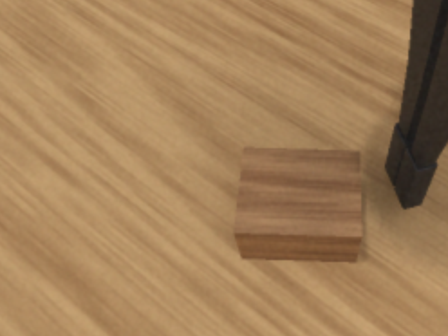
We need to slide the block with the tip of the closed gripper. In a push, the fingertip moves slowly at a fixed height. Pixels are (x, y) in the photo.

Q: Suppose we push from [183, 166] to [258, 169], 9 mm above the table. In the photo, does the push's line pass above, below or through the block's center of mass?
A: Above it

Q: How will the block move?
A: It slides, and turns clockwise by about 10° (seen from above).
